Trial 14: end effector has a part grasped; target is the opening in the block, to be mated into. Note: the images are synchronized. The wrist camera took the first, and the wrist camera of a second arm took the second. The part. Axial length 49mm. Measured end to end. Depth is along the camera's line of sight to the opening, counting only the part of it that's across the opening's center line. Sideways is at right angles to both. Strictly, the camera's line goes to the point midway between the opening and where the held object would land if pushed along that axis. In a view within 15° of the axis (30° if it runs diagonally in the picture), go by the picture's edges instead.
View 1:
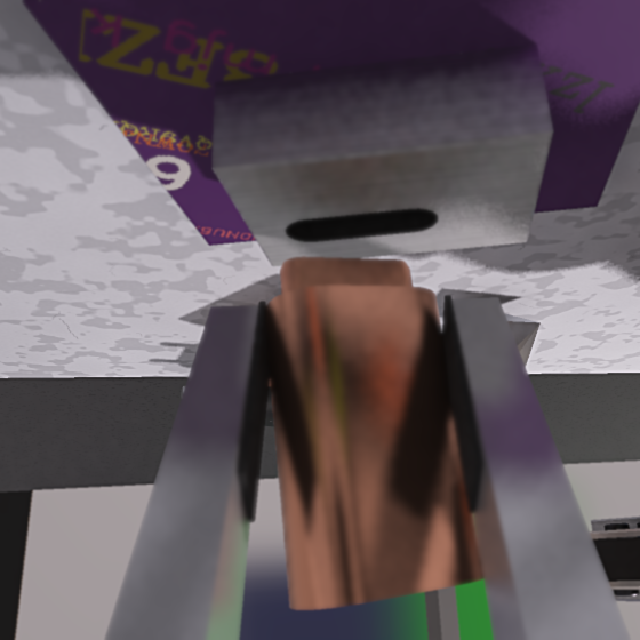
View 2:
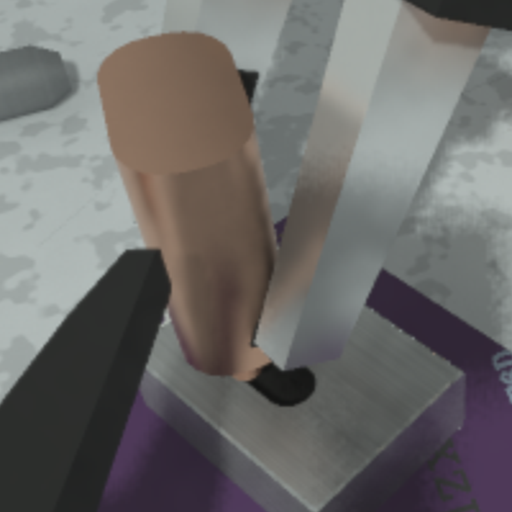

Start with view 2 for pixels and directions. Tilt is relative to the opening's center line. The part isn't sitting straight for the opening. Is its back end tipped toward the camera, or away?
Toward

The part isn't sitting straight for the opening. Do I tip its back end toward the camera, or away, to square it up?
Away

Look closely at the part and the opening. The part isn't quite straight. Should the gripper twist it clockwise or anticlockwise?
anticlockwise

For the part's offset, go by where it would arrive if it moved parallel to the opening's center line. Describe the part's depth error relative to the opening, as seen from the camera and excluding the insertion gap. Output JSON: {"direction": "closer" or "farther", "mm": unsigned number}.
{"direction": "farther", "mm": 2.1}

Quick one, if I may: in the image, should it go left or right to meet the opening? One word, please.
right

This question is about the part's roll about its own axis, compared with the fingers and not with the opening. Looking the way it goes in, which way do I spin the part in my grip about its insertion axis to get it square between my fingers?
Counterclockwise

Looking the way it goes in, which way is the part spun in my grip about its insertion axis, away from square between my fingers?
Clockwise
